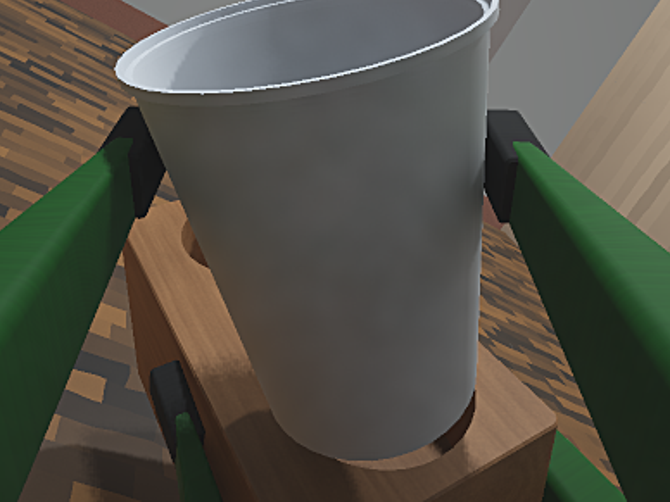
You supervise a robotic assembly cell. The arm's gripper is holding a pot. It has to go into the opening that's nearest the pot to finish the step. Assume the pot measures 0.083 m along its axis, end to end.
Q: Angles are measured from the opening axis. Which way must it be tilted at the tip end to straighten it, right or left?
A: left
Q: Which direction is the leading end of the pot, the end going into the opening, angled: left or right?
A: right
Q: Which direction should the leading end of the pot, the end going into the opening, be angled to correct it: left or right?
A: left
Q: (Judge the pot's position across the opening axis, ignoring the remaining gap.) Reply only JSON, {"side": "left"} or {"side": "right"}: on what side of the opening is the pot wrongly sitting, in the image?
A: {"side": "left"}
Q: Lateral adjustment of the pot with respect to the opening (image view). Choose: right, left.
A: Right
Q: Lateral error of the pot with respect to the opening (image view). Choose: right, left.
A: Left
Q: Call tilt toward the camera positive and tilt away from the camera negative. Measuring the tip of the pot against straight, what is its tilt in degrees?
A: +2°
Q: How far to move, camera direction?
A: 12.2 mm away from the camera.
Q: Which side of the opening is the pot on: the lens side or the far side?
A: the lens side
